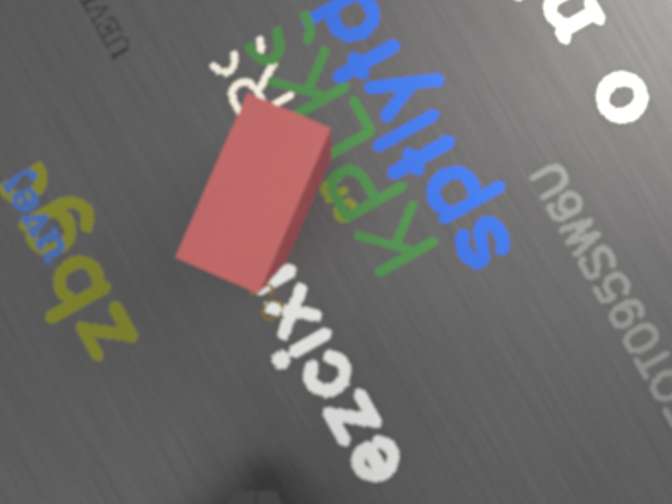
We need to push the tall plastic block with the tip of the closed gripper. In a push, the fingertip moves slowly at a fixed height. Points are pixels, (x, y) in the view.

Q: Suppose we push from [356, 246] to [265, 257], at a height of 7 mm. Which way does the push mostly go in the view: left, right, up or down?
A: left

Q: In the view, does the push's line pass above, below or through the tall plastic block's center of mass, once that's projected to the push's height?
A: Below it

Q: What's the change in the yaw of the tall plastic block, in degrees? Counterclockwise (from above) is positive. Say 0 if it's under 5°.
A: -34
